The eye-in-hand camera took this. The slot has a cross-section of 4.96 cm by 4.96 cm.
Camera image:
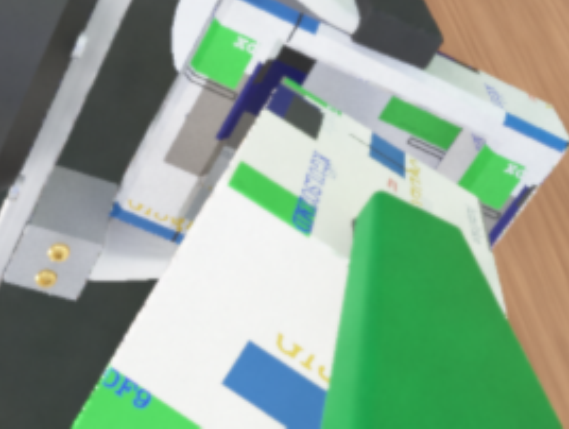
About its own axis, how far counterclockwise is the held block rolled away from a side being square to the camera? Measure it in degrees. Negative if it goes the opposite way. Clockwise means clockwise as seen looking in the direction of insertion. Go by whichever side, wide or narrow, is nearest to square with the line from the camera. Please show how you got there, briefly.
Across its leading end, its midline runs from (227,167) to (419,290)
Square to the camera, that would run from (215,198) to (433,257)
So it's rolled about 19° clockwise
Answer: -19

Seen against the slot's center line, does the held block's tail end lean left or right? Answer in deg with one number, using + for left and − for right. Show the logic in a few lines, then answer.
Leading end at (322,227)
30 mm back along its center line: (301,319)
If it were straight, that would be at (323,358)
The difference has a component of 20.5 px left
At about 6.04 px/mm, that's 20.5 / 6.04 = 3.4 mm
Its tail end leans asin(3.4 / 30) = 7° that way, so its leading end points right
Answer: 7

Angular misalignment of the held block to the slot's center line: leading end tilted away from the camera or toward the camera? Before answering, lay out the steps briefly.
Leading end at (322,227)
30 mm back along its center line: (301,319)
If it were straight, that would be at (323,358)
The difference has a component of 33.8 px toward the camera
At about 4.63 px/mm, that's 33.8 / 4.63 = 7.3 mm
Its tail end leans asin(7.3 / 30) = 14° that way, so its leading end points away from the camera
Answer: away

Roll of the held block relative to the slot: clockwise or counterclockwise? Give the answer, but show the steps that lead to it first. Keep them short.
Across its leading end, its midline runs from (227,167) to (419,290)
Matched to the slot, that would run from (225,170) to (421,286)
So it's rolled about 2° clockwise
Answer: clockwise

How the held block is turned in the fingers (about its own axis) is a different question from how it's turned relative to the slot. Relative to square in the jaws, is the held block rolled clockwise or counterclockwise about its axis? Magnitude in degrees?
counterclockwise, 1 degree

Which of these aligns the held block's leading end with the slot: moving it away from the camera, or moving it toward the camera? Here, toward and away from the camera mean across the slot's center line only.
toward

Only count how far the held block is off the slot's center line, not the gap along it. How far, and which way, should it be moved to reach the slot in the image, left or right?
2.2 mm right

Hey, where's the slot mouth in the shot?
(332,185)

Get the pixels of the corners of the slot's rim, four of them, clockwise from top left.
(282,48), (489,145), (376,306), (181,224)

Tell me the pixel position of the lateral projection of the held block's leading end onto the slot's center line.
(333,216)

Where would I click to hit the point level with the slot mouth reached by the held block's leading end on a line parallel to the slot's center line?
(322,196)
